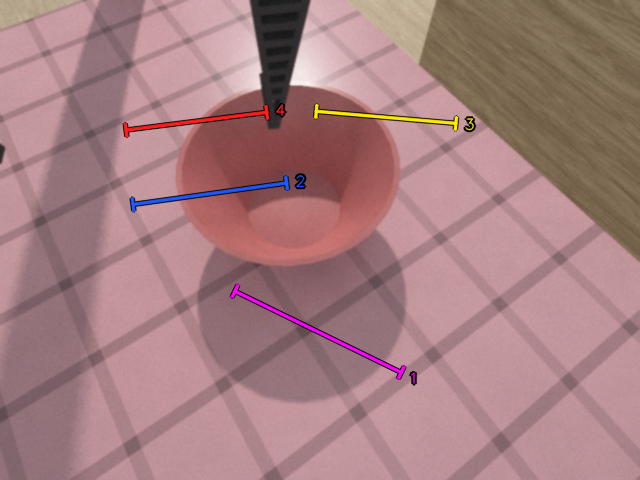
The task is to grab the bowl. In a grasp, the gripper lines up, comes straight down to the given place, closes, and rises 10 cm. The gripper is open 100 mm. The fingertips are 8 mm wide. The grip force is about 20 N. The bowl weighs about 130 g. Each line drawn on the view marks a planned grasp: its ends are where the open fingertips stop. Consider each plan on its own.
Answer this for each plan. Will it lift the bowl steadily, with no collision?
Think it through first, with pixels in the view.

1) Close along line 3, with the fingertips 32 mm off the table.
Open fingertips: (316, 111) and (455, 123)
Way in: a finger hits the bowl at (315, 84).
Answer: No.

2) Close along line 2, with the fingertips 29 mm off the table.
Open fingertips: (132, 204) and (286, 183)
Way in: clear.
The fingers overlap it by 28 mm from their tips.
Width at the pads: 18 mm
Once gripped, the pads press on it about 20° from head-on.
Weight: about 130 g
Center of mass: (292, 190), 57 mm horizontally from the middle of where it's gripped
That's more twist than the pads can resist.
Answer: No.
